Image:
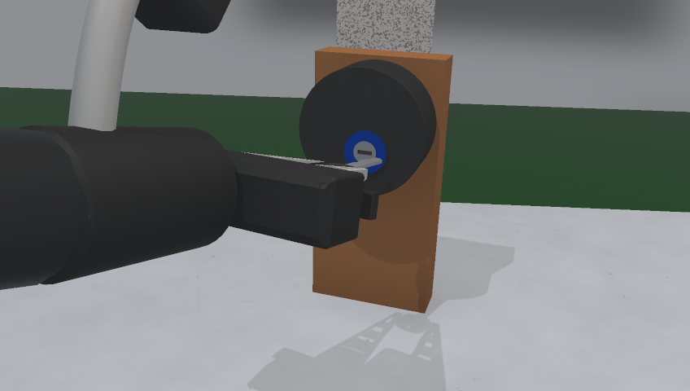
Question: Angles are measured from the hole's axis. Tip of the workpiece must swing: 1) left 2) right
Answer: 1
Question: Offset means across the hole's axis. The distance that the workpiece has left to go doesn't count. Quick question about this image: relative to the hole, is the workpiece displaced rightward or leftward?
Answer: It's displaced rightward.
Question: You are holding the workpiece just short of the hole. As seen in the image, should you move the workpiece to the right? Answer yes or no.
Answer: No
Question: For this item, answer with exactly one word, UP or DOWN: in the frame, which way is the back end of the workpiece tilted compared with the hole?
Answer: UP
